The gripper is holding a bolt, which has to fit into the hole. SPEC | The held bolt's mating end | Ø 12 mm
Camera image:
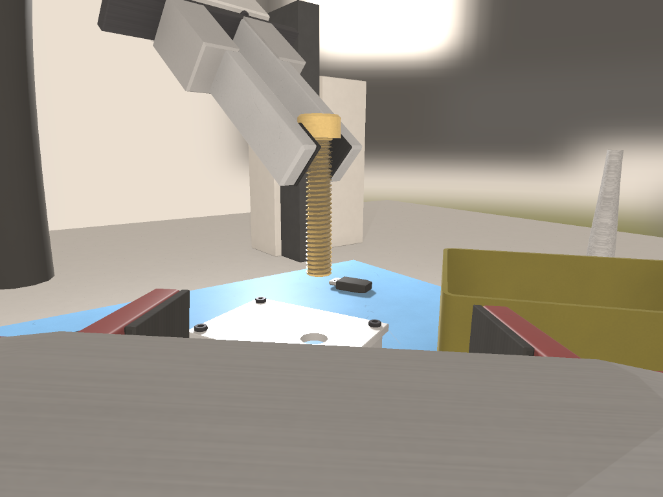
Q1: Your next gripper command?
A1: Move the bolt 2 mm left and 2 mm to the far side. Then guide it straight in.
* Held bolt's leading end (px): x=319, y=273
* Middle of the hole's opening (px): x=314, y=338
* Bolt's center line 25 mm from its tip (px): x=319, y=219
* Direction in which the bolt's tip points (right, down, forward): [-0.01, 0.98, 0.22]
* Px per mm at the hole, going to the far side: 0.9
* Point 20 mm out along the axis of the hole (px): x=313, y=298

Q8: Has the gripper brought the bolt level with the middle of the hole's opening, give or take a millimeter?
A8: No
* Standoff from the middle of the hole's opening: 33 mm
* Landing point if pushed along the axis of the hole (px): x=318, y=340
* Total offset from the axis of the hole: 3 mm
